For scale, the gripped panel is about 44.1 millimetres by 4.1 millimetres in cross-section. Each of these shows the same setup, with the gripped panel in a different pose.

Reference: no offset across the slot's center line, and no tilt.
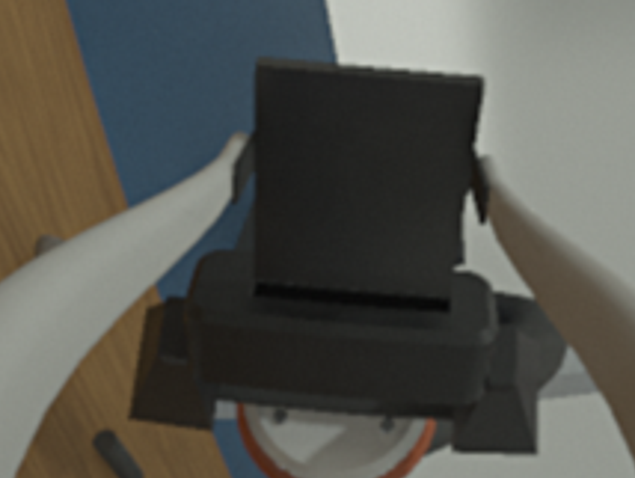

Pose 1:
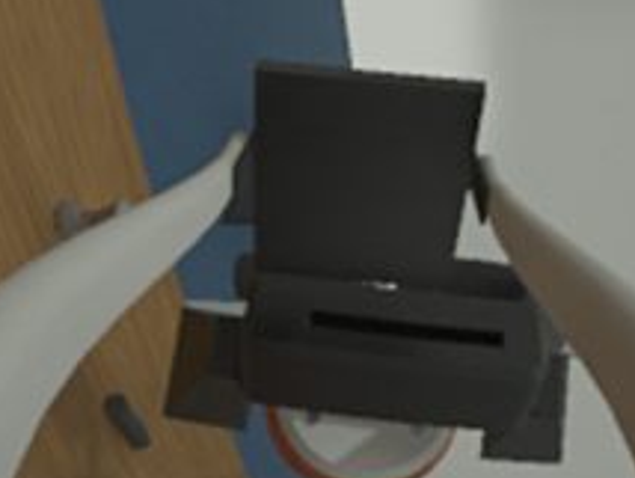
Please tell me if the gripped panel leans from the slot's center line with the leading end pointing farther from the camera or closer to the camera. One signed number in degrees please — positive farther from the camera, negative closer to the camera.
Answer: +0.4

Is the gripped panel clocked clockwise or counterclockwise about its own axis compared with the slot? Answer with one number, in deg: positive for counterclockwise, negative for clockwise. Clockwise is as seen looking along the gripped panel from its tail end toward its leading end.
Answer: +1.1

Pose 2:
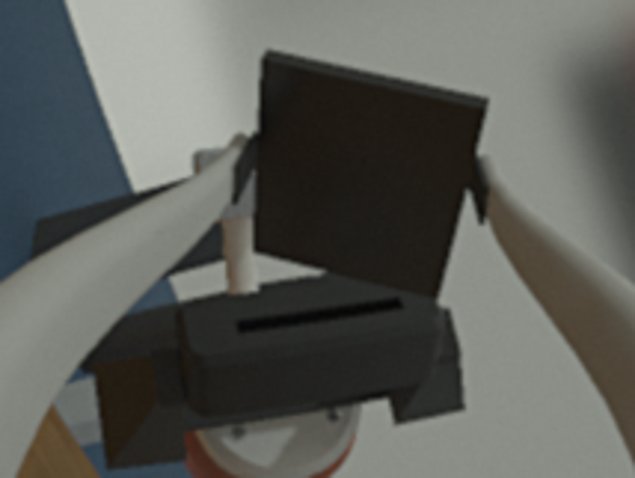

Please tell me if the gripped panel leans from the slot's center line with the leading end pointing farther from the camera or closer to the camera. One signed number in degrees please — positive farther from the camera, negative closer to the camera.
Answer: +6.8

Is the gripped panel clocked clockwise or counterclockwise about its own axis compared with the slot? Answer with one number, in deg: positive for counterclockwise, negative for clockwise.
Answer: -29.5

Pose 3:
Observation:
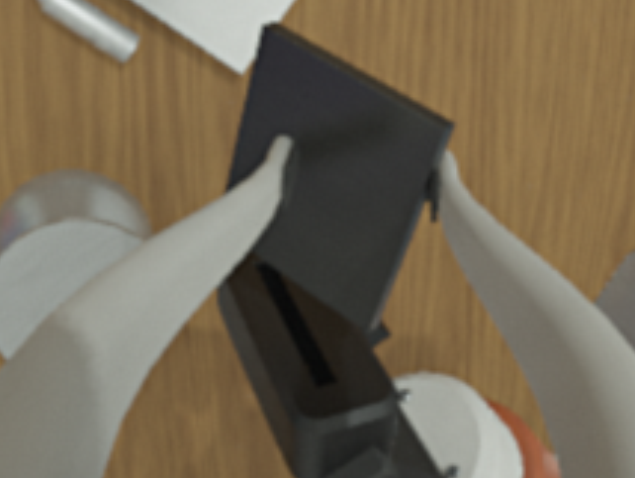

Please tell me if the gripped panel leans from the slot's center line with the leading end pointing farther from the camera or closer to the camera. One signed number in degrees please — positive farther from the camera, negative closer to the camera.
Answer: +1.5

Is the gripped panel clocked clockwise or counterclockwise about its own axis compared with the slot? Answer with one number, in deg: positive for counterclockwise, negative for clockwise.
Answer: +32.2
